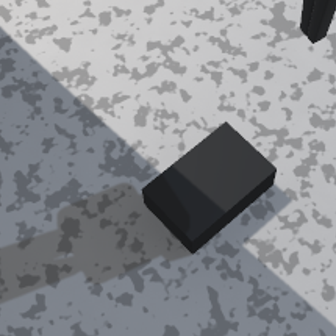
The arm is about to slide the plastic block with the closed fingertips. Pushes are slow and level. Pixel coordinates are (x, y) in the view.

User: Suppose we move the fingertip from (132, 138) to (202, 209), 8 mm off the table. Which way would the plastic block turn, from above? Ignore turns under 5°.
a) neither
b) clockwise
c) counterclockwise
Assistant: c
